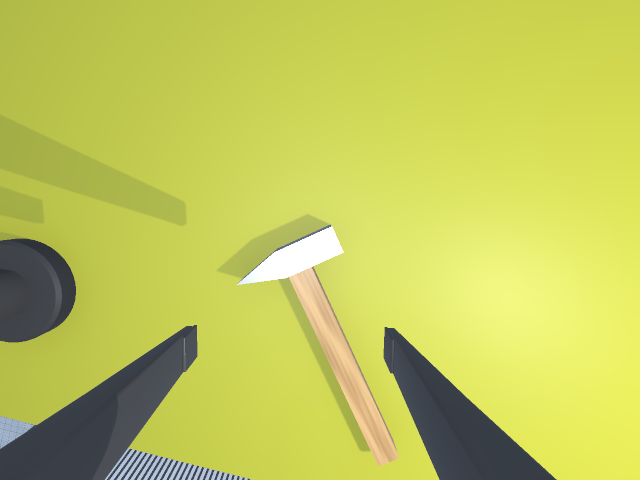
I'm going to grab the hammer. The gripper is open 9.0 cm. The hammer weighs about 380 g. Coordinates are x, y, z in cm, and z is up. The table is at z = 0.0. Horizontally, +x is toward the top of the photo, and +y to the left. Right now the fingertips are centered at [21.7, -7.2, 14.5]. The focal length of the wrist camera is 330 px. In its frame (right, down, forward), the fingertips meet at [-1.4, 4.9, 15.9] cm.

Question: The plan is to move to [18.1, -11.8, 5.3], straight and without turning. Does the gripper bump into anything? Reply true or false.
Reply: false

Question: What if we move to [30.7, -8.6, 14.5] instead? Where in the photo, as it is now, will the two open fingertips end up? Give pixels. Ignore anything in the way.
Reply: [220, 148] and [419, 152]

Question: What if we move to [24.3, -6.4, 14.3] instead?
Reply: [181, 287] and [368, 289]
